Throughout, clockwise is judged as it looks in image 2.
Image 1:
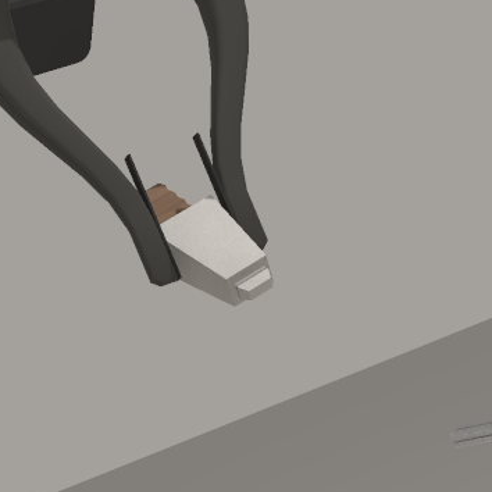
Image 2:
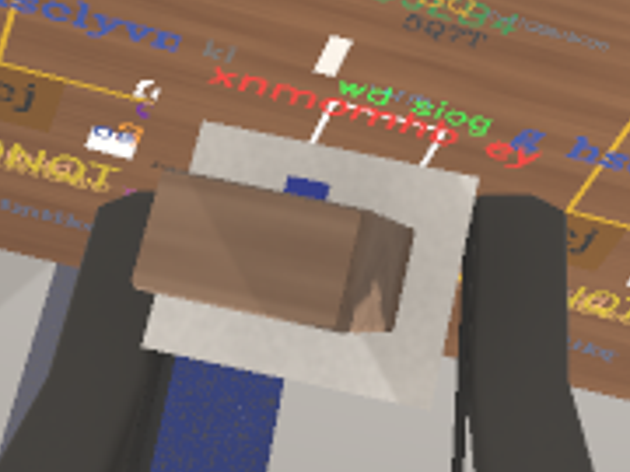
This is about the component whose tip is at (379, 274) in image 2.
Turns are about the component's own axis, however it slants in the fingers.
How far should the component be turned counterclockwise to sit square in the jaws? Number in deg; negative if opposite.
+11
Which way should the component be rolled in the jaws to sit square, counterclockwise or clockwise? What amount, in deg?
counterclockwise, 11°
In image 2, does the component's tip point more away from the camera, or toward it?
away
